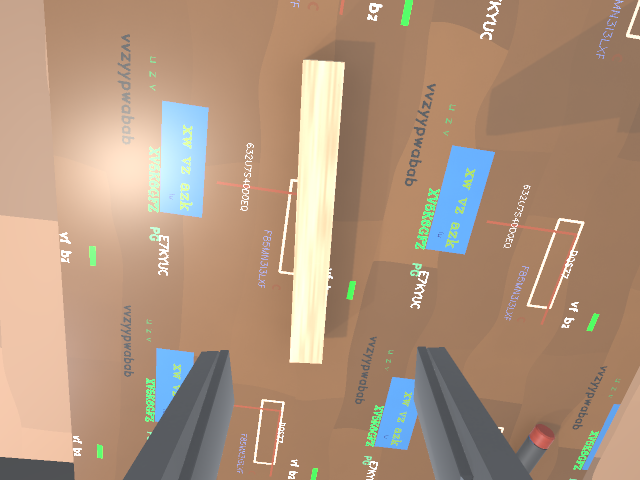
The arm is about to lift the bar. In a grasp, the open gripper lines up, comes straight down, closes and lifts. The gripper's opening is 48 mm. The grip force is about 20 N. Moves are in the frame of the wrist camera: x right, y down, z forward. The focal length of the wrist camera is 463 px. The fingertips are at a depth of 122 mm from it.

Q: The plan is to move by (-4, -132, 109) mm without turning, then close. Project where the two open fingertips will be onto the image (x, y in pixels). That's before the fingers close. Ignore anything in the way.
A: (265, 47) and (361, 45)

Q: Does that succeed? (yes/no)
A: yes
